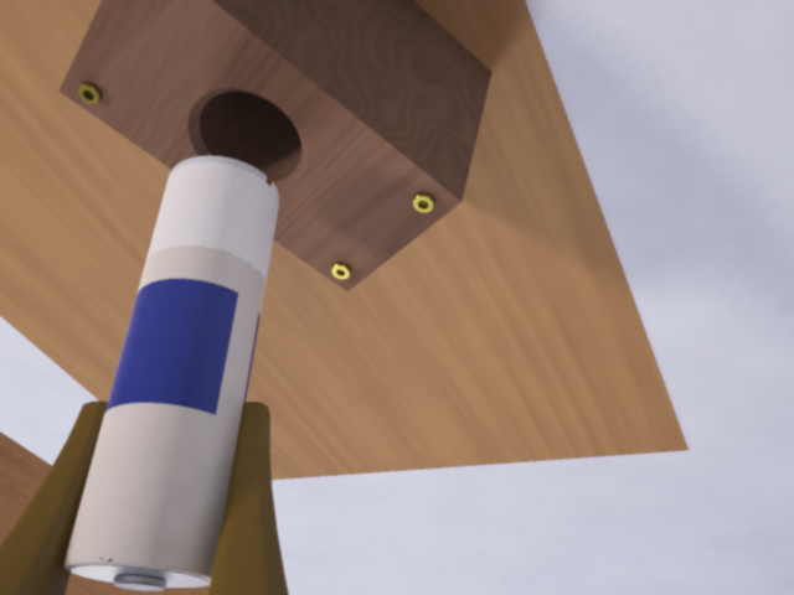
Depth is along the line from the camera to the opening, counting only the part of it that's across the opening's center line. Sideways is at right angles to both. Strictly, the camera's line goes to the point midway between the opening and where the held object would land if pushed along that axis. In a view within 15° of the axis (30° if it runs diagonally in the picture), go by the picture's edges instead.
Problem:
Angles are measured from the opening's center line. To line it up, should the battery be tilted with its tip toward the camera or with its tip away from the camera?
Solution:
Tilt it 6° with its tip away from the camera.

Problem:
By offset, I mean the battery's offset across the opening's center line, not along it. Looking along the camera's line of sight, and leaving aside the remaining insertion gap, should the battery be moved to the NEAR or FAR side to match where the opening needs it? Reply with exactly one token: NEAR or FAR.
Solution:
NEAR

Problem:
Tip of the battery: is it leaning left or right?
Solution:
Left.

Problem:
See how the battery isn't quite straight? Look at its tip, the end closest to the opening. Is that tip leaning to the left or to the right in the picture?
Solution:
Left

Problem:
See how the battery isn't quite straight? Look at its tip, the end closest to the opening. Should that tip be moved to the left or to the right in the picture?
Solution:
Right

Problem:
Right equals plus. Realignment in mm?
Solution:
-1 mm

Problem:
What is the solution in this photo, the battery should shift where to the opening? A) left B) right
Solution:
A
